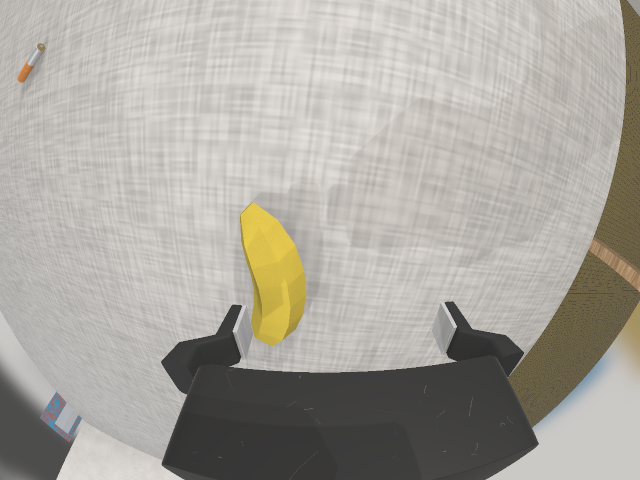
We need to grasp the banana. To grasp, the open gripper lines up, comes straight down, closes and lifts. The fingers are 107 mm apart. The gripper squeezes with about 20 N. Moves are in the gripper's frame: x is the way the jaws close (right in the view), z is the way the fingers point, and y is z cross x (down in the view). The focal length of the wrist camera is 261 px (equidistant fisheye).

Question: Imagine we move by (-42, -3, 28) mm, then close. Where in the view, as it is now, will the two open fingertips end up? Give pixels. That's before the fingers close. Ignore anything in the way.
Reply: (201, 284) and (360, 287)

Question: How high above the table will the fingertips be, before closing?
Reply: 10 mm

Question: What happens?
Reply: It's held firmly, and lifts cleanly.

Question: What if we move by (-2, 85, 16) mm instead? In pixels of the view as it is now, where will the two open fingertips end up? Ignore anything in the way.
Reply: (271, 380) and (400, 378)

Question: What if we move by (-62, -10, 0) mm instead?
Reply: (156, 299) and (330, 309)

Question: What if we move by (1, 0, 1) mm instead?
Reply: (252, 319) and (437, 315)

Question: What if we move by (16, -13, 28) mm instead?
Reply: (281, 274) and (447, 271)

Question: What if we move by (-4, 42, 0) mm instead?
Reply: (256, 363) and (415, 361)

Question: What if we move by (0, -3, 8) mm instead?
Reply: (251, 307) and (432, 304)

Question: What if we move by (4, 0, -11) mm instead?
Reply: (253, 334) and (448, 329)

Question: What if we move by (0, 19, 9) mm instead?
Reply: (258, 332) and (424, 329)
